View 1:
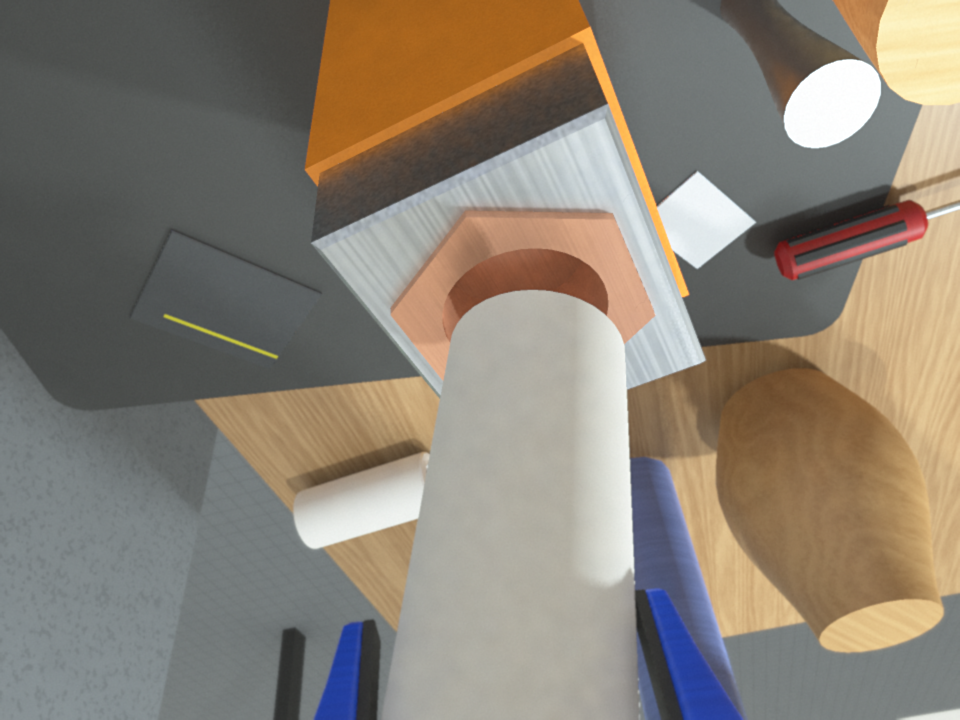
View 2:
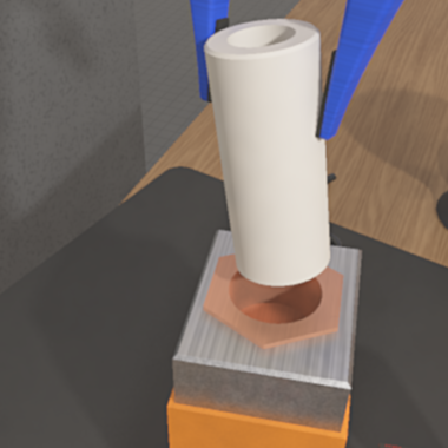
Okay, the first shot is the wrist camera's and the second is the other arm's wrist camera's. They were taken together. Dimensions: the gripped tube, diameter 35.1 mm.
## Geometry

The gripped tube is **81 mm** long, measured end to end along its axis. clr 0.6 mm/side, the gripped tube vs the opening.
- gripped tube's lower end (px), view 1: (536, 356)
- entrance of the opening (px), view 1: (525, 315)
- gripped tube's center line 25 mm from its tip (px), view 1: (529, 456)
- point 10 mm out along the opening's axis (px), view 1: (531, 347)
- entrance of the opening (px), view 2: (275, 290)
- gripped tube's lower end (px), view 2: (282, 257)
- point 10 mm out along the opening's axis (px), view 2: (277, 270)
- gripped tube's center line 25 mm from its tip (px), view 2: (277, 199)
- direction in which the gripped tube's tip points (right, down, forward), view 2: [0.13, 0.80, 0.59]
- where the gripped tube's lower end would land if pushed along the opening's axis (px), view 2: (279, 286)
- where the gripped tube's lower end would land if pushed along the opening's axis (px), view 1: (527, 306)
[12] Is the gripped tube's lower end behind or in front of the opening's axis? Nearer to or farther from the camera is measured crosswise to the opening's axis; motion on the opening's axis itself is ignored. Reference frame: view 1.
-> in front
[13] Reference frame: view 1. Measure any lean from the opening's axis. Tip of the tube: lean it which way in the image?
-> Left
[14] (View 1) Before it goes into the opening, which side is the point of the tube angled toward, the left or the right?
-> It's angled toward the right.
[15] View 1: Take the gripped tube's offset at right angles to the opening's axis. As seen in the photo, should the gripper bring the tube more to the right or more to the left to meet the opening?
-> It should bring it more to the left.
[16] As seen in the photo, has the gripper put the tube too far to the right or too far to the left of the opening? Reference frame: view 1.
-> It has put it too far to the right.
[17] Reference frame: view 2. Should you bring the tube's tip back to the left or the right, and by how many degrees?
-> The left, 9°
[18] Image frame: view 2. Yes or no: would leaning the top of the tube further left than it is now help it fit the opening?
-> no
